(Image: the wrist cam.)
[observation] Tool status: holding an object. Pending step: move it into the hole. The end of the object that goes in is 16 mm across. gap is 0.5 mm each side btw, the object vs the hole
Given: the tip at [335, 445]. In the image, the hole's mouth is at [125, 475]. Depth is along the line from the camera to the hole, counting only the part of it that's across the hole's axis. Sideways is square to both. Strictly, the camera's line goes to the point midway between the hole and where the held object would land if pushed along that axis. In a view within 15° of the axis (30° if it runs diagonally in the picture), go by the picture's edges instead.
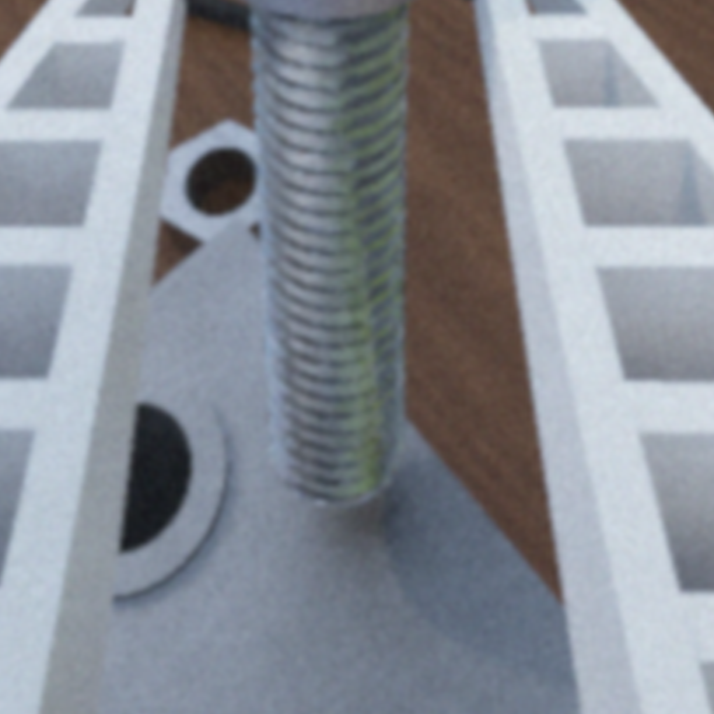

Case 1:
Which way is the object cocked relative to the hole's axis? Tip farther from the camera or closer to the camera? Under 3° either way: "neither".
Closer

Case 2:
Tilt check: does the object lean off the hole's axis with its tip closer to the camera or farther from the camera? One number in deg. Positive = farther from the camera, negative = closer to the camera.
-8
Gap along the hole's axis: 7.5 mm
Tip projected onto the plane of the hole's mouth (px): [346, 473]

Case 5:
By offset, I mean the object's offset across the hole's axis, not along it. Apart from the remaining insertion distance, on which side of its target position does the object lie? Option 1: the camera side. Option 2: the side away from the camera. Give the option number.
1

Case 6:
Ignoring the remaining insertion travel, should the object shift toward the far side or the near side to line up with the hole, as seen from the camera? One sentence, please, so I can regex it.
It should shift toward the far side.
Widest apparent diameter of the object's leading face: 125 px
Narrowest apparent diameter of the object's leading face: 116 px
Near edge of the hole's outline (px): [153, 540]

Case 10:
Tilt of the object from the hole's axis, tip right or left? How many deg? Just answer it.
Left, 15°

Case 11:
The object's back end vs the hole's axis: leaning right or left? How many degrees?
Right, 15°
